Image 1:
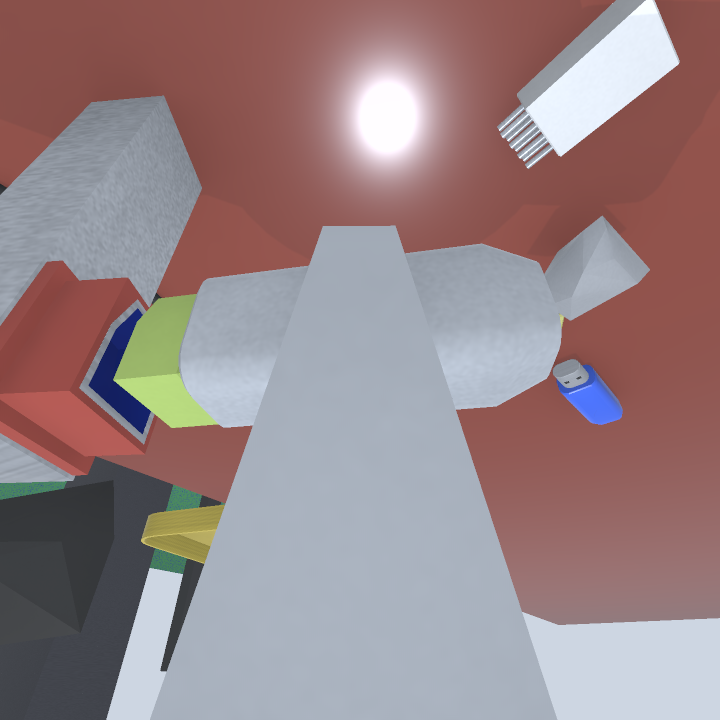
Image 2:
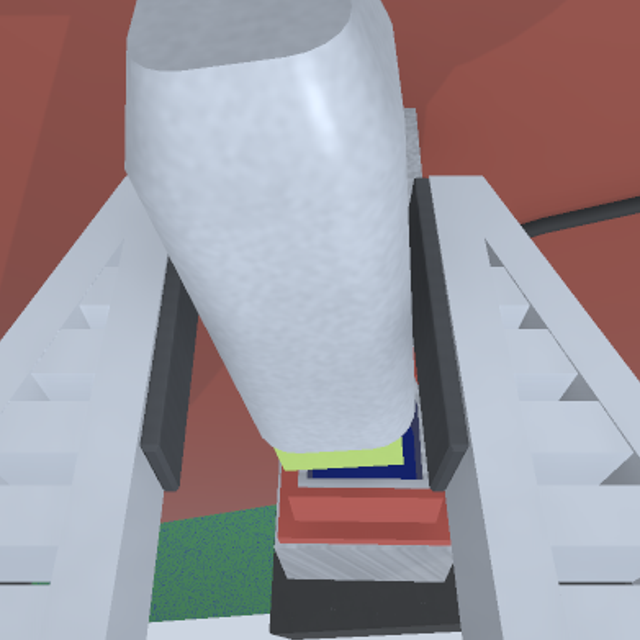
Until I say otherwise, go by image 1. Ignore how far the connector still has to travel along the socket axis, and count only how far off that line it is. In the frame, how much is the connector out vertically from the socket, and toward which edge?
0.9 mm, toward the top edge
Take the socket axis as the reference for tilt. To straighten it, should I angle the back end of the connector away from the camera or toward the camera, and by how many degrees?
Away from the camera, 3.5 degrees
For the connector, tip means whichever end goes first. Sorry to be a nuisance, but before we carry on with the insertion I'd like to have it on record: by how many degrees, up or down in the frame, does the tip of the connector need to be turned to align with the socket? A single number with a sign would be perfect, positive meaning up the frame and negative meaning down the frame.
+2.8°
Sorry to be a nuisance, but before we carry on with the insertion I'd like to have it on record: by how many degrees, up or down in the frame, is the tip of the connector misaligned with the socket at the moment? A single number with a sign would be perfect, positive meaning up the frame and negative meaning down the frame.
-2.8°
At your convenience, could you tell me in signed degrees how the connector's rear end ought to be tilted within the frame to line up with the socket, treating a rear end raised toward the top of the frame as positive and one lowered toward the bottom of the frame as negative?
-2.8°
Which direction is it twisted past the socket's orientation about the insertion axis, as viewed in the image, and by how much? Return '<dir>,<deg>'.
counterclockwise,2.0
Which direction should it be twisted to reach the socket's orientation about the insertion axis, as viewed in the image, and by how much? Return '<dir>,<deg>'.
clockwise,2.0
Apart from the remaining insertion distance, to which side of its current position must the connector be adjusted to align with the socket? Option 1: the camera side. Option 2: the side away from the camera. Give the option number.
2
